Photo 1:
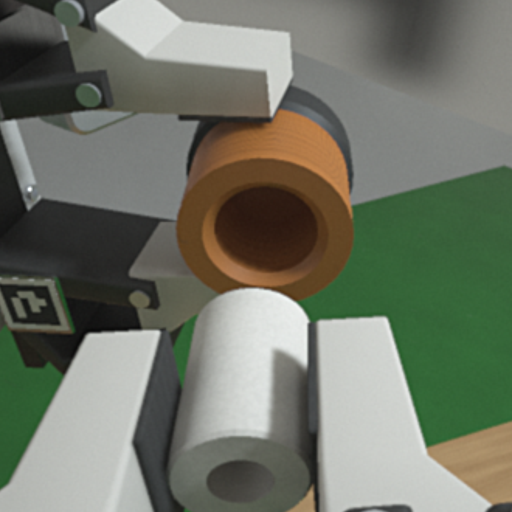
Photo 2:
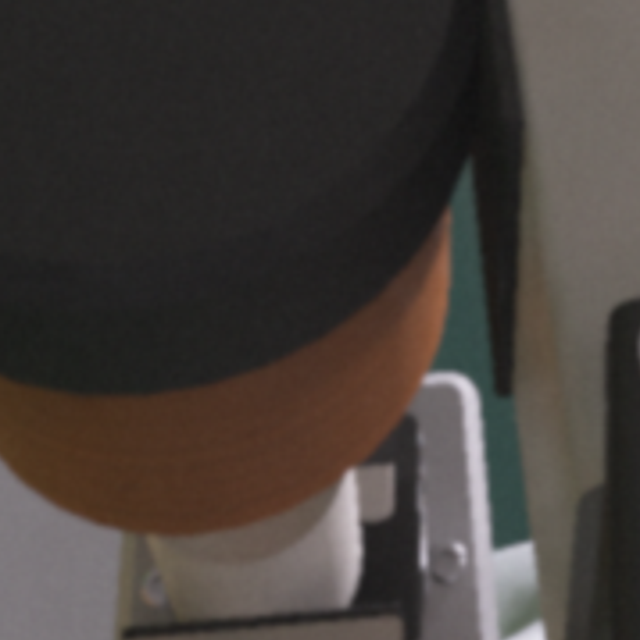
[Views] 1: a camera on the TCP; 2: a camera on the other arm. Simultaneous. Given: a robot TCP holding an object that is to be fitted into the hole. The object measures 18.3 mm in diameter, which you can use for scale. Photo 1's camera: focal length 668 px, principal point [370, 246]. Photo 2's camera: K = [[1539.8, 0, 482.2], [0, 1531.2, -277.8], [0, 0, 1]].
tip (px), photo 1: [253, 334]
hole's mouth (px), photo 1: [266, 237]
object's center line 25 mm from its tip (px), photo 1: [242, 463]
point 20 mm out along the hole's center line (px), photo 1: [260, 301]
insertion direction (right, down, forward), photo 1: [-0.08, -0.56, 0.82]
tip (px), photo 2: [239, 446]
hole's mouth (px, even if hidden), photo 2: [205, 276]
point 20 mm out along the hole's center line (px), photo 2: [229, 395]
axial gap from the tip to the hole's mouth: 28 mm
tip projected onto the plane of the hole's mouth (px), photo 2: [207, 286]
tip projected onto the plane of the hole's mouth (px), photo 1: [262, 236]
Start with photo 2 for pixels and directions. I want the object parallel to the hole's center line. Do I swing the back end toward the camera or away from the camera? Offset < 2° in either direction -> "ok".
ok
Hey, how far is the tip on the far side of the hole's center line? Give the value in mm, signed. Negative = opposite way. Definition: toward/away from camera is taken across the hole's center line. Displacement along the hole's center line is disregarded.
-1
